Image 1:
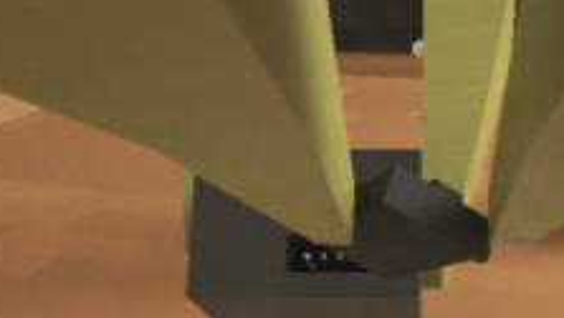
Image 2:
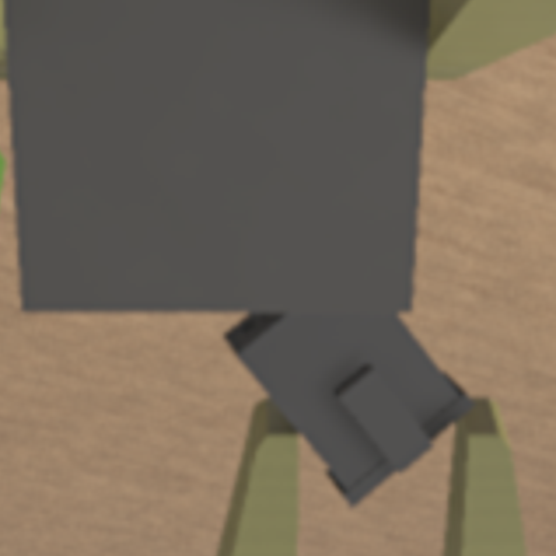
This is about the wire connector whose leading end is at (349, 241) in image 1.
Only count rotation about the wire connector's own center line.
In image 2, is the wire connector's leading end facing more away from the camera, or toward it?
toward
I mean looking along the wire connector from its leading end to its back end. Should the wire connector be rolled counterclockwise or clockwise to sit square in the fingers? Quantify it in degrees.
clockwise, 20°
